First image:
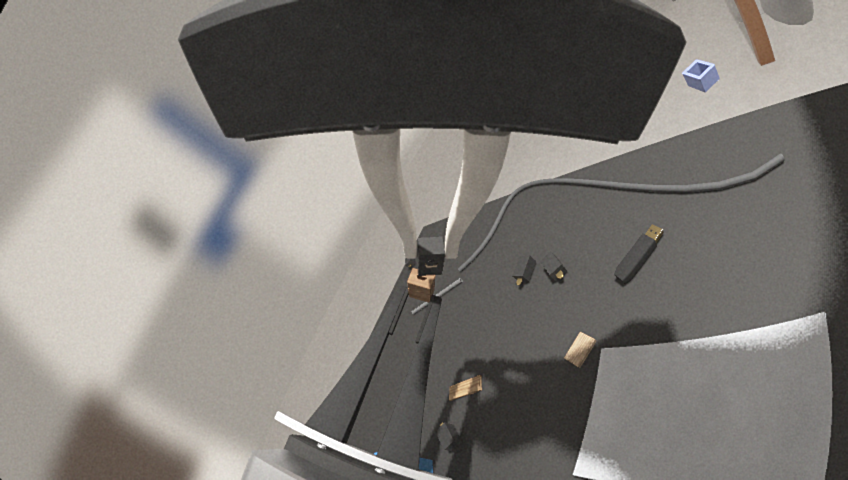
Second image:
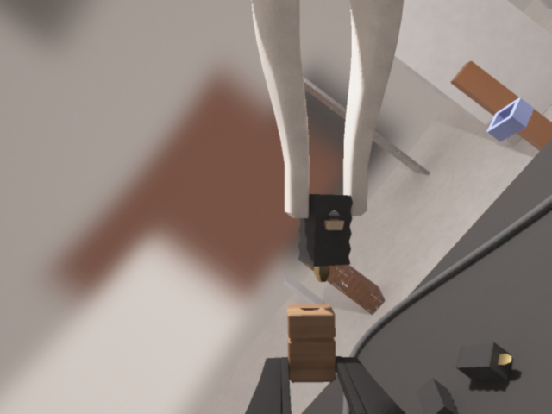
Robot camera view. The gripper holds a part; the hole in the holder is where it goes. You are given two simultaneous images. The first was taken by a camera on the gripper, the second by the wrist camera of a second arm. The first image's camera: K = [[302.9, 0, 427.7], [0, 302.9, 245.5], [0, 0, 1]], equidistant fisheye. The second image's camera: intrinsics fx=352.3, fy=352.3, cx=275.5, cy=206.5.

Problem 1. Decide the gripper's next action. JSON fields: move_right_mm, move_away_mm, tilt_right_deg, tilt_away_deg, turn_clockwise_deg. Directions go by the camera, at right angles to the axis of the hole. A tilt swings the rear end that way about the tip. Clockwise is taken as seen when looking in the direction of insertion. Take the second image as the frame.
{"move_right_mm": -4.7, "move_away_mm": -1.0, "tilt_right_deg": -3, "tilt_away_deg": 2, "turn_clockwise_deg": 23}
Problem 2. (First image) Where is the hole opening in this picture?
x=421, y=278
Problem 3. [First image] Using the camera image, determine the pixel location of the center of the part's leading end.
x=428, y=272
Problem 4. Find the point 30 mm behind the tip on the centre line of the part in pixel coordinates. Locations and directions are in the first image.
x=431, y=246
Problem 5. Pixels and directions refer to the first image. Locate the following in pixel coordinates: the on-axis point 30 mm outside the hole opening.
x=421, y=252
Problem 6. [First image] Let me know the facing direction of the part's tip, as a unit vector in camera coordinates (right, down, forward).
[-0.04, 0.54, 0.84]
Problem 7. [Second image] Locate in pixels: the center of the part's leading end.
x=322, y=281
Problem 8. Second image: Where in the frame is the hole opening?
x=310, y=309
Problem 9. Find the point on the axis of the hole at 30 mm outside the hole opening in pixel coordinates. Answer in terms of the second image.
x=308, y=224
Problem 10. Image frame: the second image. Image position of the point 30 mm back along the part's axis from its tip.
x=325, y=197
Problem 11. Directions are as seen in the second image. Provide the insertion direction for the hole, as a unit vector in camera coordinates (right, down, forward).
[0.01, 1.00, 0.00]
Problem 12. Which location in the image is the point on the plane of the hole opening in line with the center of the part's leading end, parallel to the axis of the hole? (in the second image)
x=323, y=308
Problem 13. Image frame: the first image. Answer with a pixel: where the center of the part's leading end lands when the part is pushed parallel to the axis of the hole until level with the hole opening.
x=428, y=279
